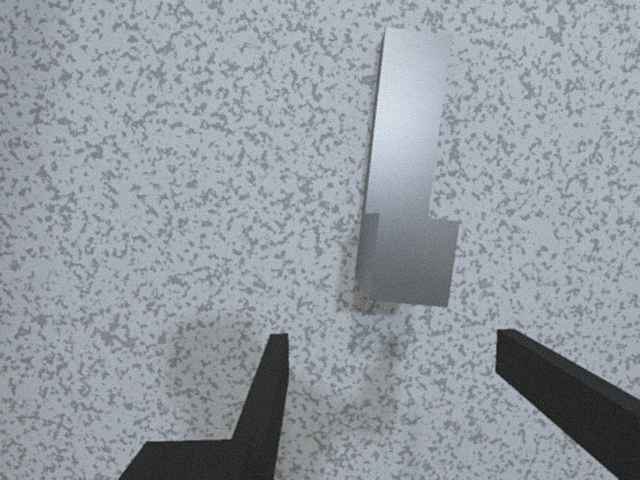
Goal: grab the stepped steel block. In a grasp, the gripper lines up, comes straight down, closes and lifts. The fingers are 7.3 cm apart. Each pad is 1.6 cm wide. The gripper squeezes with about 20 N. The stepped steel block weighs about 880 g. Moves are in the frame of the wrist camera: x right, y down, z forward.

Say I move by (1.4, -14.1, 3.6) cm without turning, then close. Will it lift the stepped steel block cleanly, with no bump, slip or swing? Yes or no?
No

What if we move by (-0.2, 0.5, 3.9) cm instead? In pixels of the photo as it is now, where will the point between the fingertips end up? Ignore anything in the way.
(368, 330)

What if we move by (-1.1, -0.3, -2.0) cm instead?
(374, 371)

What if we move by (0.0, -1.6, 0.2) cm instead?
(391, 306)

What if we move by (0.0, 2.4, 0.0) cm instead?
(393, 419)

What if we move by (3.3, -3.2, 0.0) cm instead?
(487, 261)

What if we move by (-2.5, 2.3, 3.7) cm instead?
(322, 368)

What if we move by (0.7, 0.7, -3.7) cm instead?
(469, 451)
